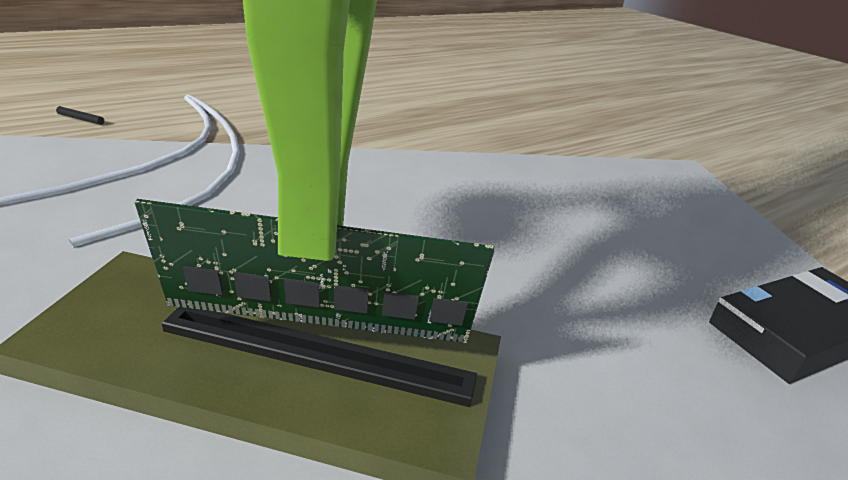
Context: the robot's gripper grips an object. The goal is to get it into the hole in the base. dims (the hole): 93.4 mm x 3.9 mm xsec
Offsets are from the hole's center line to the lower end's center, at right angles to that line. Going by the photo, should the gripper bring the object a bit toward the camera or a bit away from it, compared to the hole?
A bit toward the camera, 1.1 mm.
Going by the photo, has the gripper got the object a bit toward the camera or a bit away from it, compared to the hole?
A bit away from the camera, 1.1 mm.
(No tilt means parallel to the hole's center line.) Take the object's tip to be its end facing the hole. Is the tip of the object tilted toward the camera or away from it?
away
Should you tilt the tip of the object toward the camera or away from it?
toward
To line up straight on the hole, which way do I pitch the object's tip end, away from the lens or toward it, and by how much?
Toward the lens, 13°
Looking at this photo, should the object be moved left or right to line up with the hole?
It should be moved left.
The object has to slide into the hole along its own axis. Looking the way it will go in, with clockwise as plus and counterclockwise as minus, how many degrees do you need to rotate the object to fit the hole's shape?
+11°
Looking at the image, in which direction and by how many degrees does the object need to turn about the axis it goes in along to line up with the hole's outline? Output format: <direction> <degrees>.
clockwise 11
